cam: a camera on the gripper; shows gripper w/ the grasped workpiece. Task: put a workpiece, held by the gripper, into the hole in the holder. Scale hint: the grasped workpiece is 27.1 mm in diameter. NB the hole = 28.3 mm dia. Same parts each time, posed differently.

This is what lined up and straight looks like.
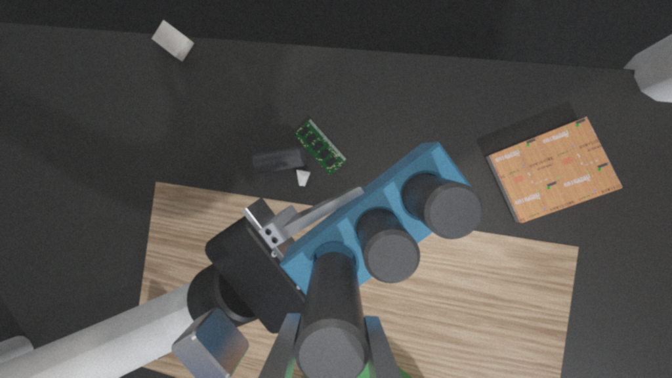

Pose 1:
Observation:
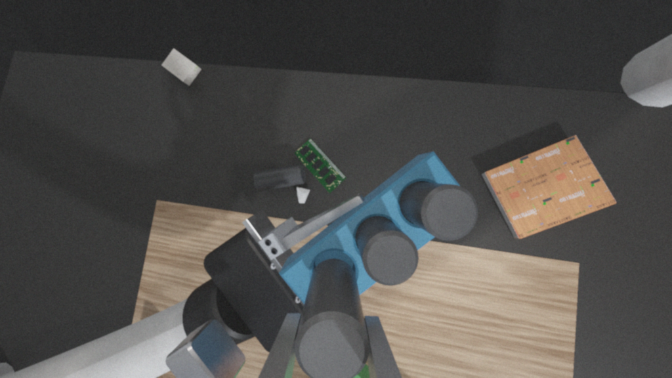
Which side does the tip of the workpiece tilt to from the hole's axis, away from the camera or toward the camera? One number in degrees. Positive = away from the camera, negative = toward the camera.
+1
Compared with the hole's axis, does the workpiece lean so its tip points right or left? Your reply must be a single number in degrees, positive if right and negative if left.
0
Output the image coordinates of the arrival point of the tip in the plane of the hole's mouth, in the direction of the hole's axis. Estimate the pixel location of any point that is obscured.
(333, 273)
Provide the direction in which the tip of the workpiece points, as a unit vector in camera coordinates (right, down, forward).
[0.00, -0.04, 1.00]
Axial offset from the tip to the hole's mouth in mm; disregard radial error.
9.8 mm

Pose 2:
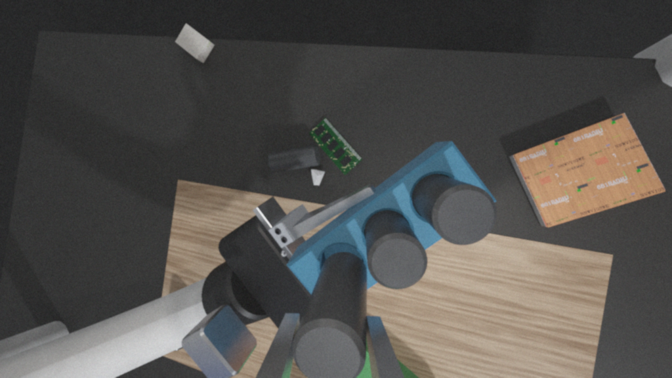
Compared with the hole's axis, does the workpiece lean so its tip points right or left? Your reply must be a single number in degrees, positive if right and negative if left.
+2
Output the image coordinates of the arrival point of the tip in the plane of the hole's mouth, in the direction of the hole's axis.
(345, 266)
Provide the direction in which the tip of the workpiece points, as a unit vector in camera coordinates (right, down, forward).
[0.12, -0.15, 0.98]
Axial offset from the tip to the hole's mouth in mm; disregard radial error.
7.1 mm

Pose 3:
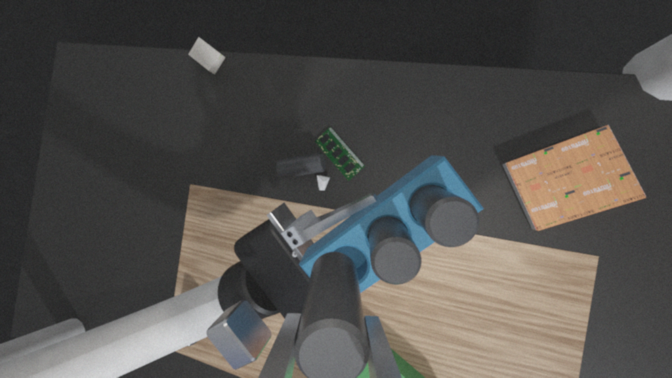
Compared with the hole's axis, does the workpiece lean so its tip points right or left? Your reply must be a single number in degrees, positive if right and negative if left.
-5
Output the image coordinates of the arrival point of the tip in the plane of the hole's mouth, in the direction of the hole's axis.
(338, 253)
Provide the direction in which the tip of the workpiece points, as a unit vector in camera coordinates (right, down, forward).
[0.01, -0.15, 0.99]
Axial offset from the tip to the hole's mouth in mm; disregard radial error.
29.0 mm

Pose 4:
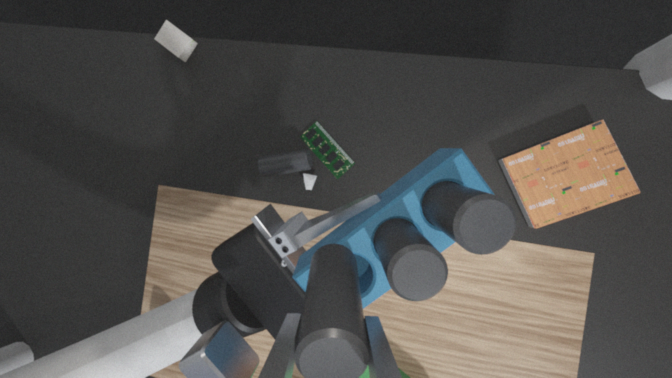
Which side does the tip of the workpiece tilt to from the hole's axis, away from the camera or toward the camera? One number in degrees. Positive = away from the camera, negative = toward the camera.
-7
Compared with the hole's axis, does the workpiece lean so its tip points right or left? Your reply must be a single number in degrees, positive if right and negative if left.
0
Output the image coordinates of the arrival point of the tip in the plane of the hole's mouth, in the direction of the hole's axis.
(333, 261)
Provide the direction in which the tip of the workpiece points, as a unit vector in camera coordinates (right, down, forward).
[0.00, -0.27, 0.96]
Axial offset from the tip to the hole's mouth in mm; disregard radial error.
1.7 mm

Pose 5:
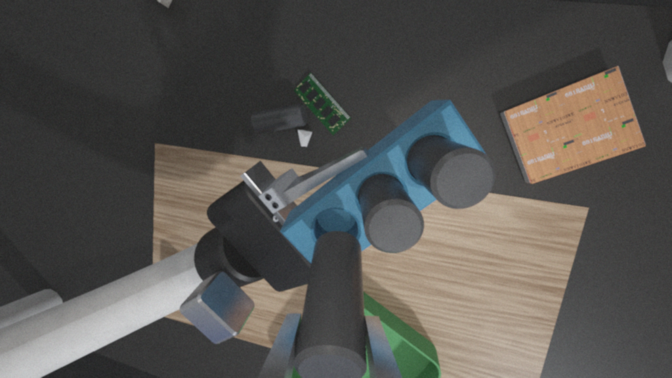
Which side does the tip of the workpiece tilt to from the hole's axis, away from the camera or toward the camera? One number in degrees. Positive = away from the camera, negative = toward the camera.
-12
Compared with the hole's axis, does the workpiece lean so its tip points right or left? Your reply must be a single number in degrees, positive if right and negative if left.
+1
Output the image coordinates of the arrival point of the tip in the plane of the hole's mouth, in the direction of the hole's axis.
(338, 236)
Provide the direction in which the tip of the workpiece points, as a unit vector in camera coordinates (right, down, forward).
[0.05, -0.49, 0.87]
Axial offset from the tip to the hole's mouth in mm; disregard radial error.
14.0 mm

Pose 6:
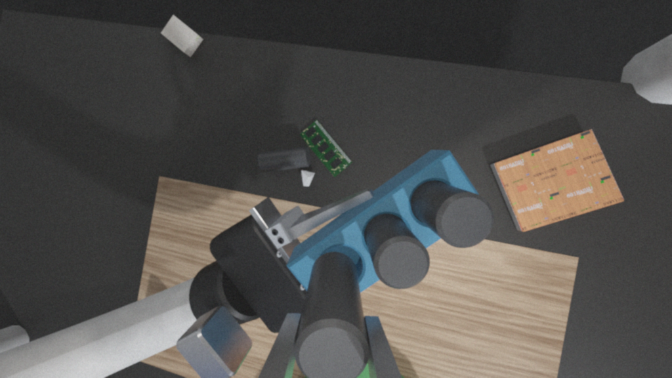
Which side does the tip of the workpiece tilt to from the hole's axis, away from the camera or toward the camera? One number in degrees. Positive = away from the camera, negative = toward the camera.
0
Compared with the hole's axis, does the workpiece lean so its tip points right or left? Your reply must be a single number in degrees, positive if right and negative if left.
0
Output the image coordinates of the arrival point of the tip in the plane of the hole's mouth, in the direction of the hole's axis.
(334, 263)
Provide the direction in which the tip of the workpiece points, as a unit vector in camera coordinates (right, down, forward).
[0.01, -0.15, 0.99]
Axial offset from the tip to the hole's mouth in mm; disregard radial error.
11.5 mm

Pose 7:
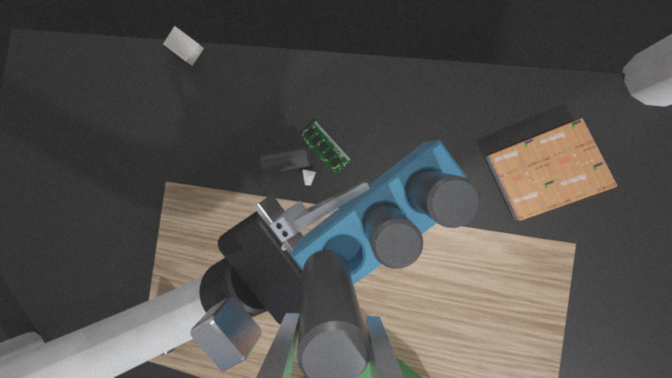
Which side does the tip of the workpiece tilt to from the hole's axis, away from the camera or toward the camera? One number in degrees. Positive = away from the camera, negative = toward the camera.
-2
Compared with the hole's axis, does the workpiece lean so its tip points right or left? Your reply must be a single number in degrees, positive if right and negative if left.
-6
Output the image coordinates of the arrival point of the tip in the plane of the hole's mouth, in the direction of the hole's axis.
(327, 255)
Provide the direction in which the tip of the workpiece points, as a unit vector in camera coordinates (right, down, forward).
[-0.09, -0.18, 0.98]
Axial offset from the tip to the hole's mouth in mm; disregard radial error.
22.8 mm
